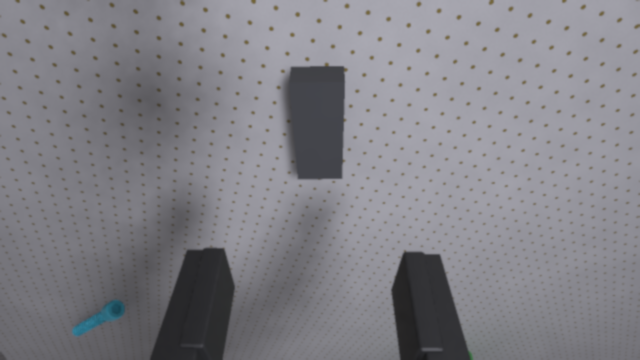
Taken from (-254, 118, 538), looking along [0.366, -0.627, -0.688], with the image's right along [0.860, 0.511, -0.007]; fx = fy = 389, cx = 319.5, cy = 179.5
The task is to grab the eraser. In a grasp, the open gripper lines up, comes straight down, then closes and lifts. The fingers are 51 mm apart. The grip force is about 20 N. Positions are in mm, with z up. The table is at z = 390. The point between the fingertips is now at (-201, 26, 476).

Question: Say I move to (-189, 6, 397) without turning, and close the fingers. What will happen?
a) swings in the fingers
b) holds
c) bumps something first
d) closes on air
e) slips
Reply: b
